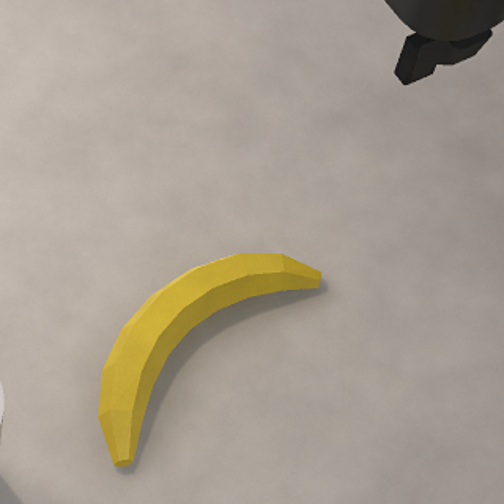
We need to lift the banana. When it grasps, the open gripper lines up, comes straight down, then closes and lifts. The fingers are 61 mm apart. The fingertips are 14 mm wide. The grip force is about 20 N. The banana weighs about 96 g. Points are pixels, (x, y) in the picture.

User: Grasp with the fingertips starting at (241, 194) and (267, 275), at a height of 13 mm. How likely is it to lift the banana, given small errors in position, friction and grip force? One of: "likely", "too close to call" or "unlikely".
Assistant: unlikely
